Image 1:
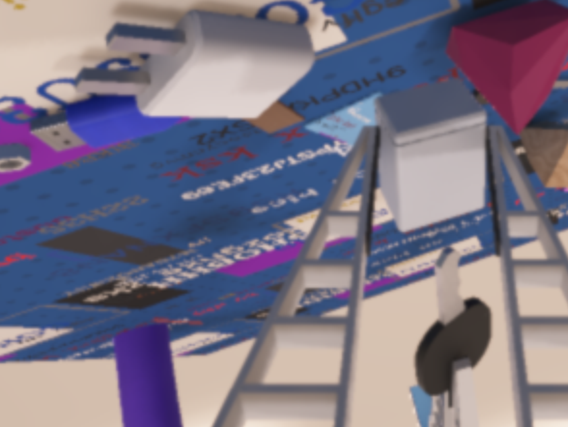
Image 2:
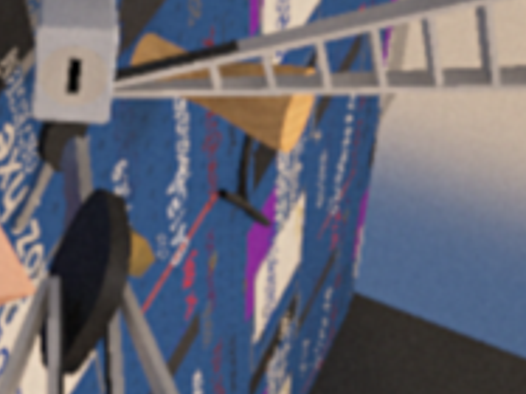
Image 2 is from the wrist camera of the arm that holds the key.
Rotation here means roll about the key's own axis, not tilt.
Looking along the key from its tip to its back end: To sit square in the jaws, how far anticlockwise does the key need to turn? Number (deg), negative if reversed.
-25.1
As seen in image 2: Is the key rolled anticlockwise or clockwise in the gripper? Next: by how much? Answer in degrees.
Clockwise, 25.1°
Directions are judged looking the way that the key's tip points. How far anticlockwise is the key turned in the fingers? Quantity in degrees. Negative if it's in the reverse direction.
-25.1
